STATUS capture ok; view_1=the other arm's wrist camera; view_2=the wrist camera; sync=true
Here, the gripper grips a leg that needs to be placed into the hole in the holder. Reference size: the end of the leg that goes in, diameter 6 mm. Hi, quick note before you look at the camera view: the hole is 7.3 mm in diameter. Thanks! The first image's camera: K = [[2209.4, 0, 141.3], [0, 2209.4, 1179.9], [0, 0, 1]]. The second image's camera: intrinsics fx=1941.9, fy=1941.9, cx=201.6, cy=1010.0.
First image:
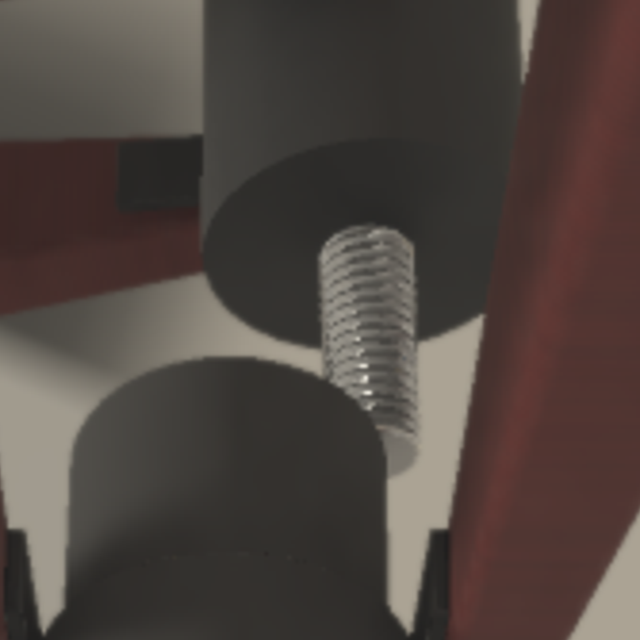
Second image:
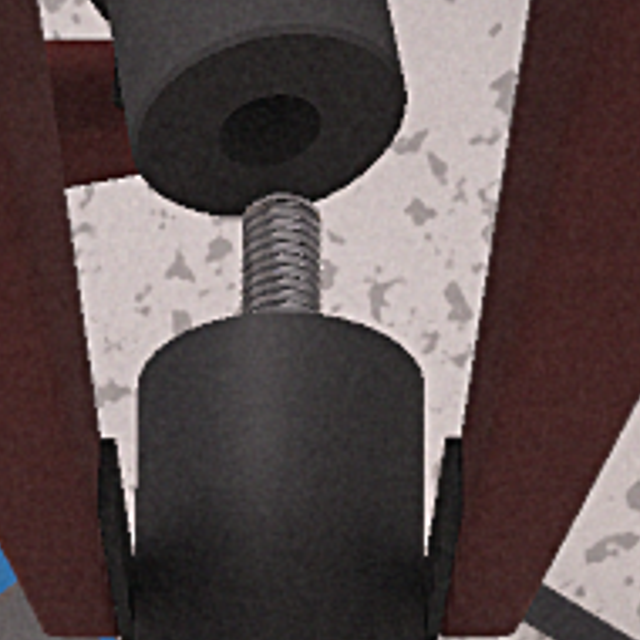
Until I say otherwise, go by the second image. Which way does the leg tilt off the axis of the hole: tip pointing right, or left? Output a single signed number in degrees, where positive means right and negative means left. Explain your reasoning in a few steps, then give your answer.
Tip at [281, 216]
30 mm back along its center line: [279, 593]
If it were straight, that would be at [351, 587]
The difference has a component of 72.0 px left
At about 14.28 px/mm, that's 72.0 / 14.28 = 5.0 mm
Its rear end leans asin(5.0 / 30) = 10° that way, so its tip points right
Final answer: 10
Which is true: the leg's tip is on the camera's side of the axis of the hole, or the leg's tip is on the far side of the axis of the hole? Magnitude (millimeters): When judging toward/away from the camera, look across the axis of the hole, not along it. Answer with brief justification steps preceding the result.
The second image: tip at [281, 216], hole at [269, 131]
The first image: tip at [372, 457], hole at [227, 468]
Let g be the gap along the axis, d the offset away from the second image's camera, and s the offset to the right in the second image
s ≈ -0.3 mm
In the second image it looks 5.8 mm out along the axis: 0.8 g + 0.6 d = 5.8
In the first image it looks 8.9 mm across the axis (right is positive): 1.0 d = 8.9
Solving: g = 0.6 mm, d = 8.9 mm
Final answer: 8.9 mm to the far side
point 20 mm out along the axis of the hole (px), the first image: [230, 226]
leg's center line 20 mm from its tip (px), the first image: [364, 177]
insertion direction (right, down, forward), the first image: [-0.02, 0.92, -0.40]
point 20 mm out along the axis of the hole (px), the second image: [317, 387]
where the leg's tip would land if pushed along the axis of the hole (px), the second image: [280, 209]
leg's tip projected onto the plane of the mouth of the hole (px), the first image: [372, 465]
